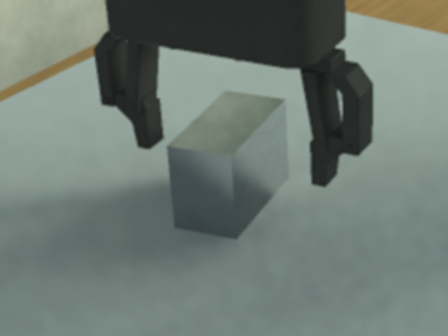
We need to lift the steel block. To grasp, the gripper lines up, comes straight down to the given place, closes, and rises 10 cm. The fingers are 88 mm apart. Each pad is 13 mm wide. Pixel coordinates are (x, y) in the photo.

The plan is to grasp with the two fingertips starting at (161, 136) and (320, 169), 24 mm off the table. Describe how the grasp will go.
It's held firmly, and lifts cleanly.
